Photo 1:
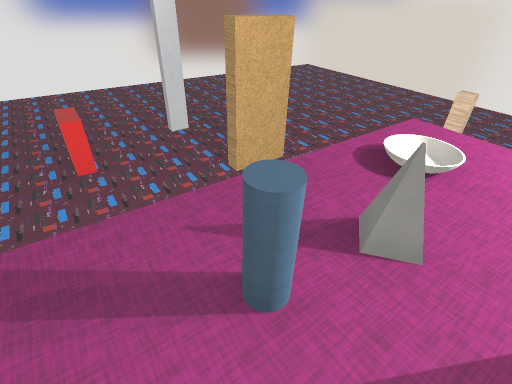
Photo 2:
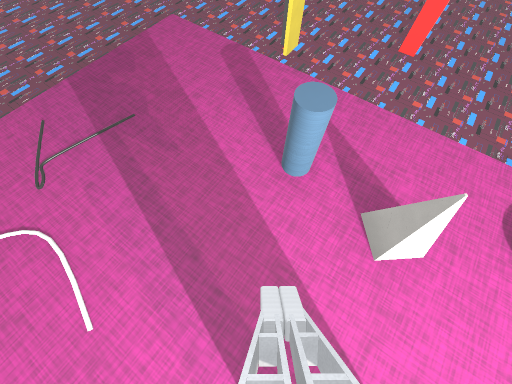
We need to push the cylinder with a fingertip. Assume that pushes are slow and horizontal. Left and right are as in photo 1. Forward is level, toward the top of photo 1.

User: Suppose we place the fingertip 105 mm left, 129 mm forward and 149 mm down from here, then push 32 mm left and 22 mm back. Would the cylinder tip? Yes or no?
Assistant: No
